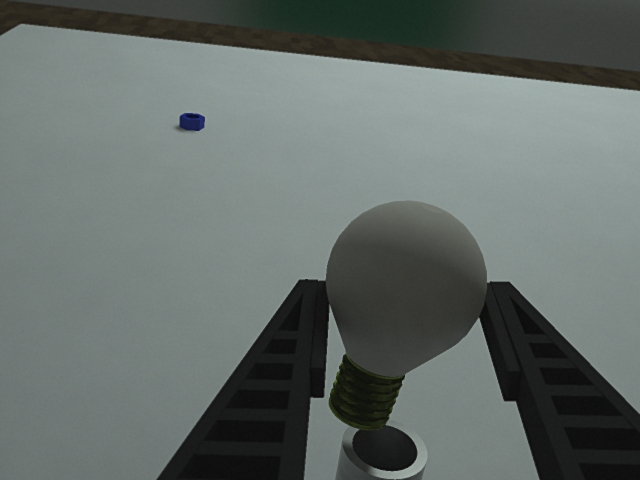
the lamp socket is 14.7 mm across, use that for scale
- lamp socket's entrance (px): [384, 446]
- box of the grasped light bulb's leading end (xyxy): [327, 392, 386, 431]
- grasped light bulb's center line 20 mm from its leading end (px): [386, 332]
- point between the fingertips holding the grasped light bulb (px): [402, 293]
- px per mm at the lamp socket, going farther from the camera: 3.1
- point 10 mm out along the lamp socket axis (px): [392, 411]
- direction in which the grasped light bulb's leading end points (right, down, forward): [-0.28, 0.90, 0.34]
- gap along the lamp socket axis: 9 mm
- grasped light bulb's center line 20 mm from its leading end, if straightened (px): [371, 334]
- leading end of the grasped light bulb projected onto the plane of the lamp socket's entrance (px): [351, 441]
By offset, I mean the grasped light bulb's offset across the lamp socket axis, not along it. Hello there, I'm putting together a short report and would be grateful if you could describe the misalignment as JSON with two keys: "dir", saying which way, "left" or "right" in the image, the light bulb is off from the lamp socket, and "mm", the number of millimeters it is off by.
{"dir": "left", "mm": 7}
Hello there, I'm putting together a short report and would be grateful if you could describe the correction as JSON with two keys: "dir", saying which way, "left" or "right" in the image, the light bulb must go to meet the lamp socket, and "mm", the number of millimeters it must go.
{"dir": "right", "mm": 7}
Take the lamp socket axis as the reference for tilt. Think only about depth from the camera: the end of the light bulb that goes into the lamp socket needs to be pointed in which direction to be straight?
Away from the camera
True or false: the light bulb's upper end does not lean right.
false
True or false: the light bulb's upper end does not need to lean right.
true
